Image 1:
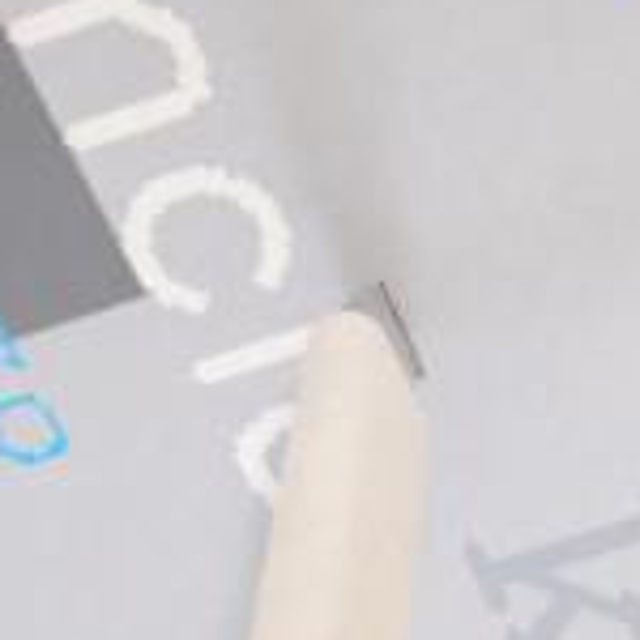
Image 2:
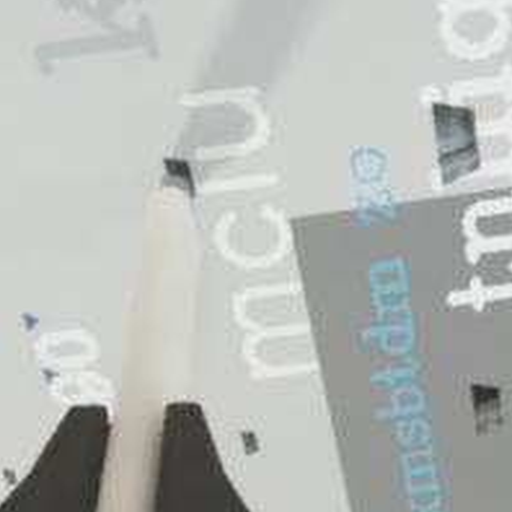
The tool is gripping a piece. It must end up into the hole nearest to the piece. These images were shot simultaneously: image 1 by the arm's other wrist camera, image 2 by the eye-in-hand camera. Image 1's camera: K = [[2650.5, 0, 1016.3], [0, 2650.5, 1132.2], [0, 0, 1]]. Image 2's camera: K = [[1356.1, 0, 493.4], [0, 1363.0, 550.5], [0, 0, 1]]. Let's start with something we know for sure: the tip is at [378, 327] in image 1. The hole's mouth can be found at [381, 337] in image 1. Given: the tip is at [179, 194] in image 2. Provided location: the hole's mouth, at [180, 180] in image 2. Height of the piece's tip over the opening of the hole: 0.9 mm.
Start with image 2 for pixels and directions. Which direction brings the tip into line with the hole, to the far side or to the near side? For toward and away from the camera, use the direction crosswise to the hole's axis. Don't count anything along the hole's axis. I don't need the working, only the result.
Near side
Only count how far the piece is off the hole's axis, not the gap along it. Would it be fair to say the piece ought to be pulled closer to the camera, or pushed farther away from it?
pulled
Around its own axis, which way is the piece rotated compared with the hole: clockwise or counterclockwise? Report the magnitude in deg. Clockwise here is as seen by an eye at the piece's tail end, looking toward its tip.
0.0 deg
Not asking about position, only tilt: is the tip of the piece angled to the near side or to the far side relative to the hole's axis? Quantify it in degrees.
0.4 deg to the far side
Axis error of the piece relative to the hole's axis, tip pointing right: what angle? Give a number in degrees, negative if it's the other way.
-0.1
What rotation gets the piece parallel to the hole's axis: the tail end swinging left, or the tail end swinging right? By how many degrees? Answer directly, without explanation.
0.1 deg left
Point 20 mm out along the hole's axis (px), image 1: [347, 574]
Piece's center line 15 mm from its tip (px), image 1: [352, 502]
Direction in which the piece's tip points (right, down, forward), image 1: [-0.11, -0.67, 0.73]
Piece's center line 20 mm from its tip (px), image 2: [163, 316]
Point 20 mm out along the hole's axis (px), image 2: [164, 301]
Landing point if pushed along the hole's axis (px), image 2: [179, 189]
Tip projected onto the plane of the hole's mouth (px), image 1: [379, 317]
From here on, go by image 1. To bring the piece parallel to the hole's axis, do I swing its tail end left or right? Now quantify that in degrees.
0.1 deg right
